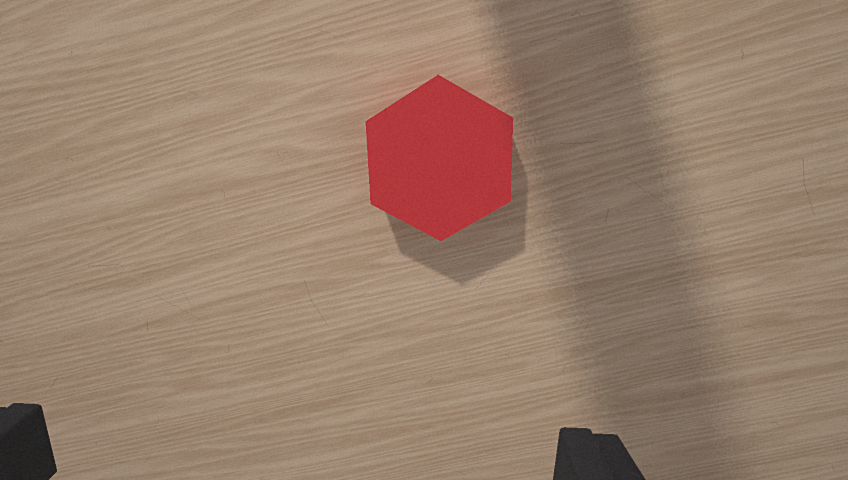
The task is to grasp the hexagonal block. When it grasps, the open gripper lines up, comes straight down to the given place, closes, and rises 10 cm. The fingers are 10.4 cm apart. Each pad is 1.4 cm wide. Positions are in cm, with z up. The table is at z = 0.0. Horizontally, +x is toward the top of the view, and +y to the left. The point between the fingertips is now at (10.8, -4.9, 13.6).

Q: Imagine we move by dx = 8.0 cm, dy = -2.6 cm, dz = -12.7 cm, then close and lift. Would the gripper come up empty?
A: Yes

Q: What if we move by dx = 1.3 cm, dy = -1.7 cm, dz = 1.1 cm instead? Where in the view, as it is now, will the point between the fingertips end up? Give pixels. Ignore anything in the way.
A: (374, 433)

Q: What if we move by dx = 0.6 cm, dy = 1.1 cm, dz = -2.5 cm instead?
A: (283, 358)

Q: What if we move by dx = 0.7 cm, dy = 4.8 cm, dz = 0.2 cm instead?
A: (59, 421)
